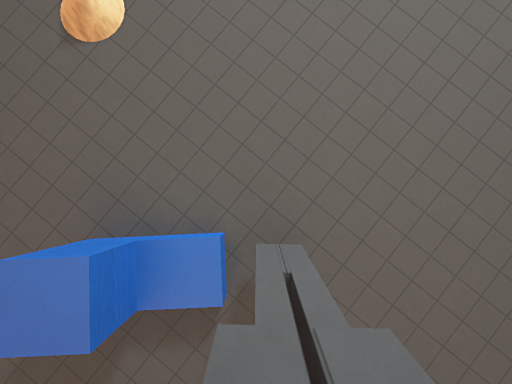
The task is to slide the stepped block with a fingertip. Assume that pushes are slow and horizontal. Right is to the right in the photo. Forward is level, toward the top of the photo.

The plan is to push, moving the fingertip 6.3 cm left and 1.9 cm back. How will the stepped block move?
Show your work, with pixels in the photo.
The push goes from [278, 255] to [181, 284].
In the photo, it goes mostly left.
The center of mass is at [119, 278]. Projected to the push's height, it's at [127, 274].
The push's line passes below the center of mass.
Pushing left, below the center of mass, turns it clockwise.
Answer: It slides, and turns clockwise by about 10° (seen from above).

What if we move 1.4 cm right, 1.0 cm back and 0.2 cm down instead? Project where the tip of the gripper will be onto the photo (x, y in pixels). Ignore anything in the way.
[299, 269]
